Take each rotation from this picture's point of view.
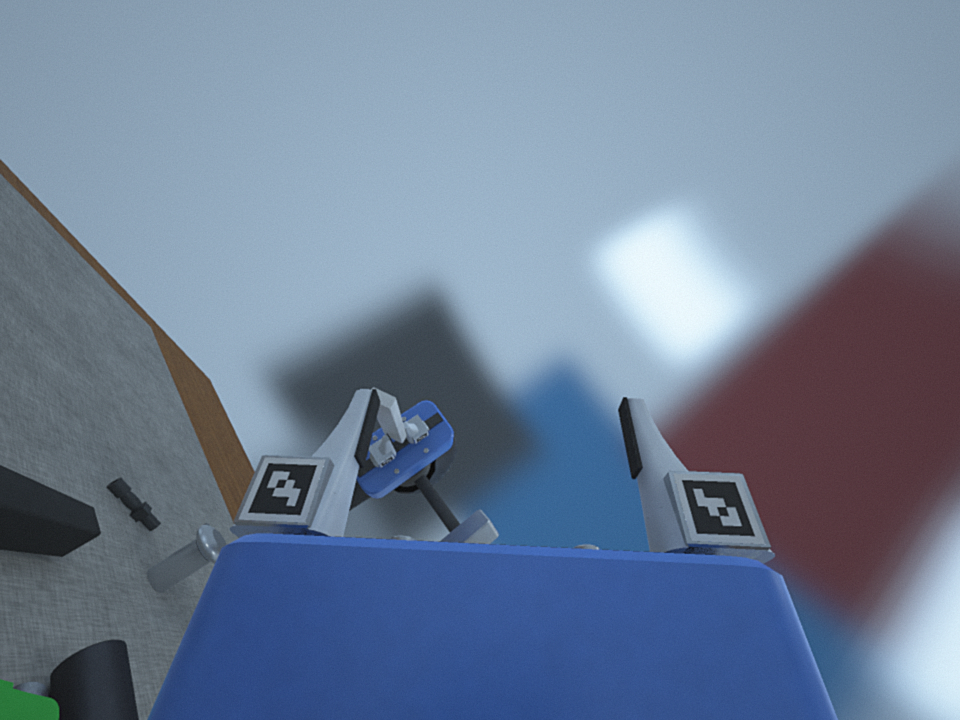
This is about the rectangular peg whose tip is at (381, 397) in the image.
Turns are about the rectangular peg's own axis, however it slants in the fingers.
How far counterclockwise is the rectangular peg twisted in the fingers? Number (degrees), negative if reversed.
29
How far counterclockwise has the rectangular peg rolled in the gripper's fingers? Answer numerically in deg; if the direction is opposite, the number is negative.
29
